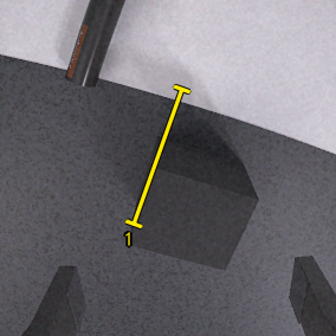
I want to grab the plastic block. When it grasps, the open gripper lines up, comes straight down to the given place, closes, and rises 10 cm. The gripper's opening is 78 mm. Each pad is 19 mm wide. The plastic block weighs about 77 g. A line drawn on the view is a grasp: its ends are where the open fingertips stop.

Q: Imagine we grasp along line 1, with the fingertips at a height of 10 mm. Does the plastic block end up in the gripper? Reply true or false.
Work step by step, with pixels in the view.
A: Open fingertips: [133, 223] and [181, 89]
Way in: clear.
The fingers overlap it by 34 mm from their tips.
Width at the pads: 41 mm
Once gripped, the pads press on it head-on.
Weight: about 77 g
Center of mass: [190, 201], 21 mm horizontally from the middle of where it's gripped
The pads can hold that.
Answer: true
